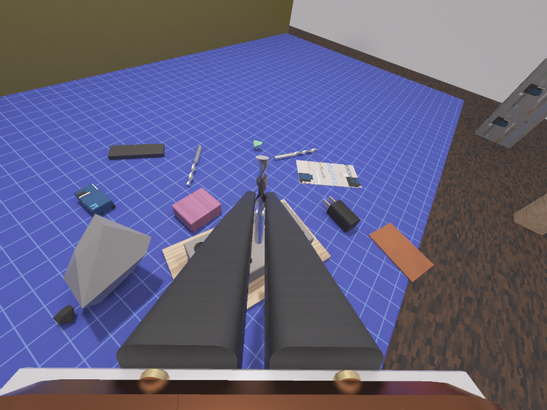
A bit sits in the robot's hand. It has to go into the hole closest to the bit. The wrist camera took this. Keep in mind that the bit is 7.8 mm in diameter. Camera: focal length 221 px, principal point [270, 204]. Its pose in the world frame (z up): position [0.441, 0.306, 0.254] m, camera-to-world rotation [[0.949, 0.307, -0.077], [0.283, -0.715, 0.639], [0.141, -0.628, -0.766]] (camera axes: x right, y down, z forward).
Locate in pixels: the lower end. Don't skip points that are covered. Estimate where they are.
[258, 240]

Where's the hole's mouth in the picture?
[248, 260]

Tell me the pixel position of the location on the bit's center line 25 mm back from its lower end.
[259, 224]

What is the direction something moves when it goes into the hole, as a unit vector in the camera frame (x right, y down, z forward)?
[-0.14, 0.63, 0.77]

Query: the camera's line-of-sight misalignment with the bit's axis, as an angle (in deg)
30.3

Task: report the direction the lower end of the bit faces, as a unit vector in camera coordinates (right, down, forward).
[-0.06, 0.64, 0.77]

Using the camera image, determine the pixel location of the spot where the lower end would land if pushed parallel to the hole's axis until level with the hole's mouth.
[254, 261]

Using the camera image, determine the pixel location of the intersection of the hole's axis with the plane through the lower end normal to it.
[251, 239]

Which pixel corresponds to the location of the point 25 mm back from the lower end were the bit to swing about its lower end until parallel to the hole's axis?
[261, 225]

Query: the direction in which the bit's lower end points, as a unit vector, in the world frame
[0.08, 0.02, -1.00]

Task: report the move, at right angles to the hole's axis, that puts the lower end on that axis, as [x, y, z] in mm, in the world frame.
[-6.7, -0.8, 0.0]

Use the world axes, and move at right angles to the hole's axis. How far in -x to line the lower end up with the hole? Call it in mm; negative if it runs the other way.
6.7

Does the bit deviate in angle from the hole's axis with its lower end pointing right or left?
Right

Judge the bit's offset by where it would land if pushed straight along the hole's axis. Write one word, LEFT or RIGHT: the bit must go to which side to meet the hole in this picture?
LEFT

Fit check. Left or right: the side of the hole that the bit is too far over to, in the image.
Right
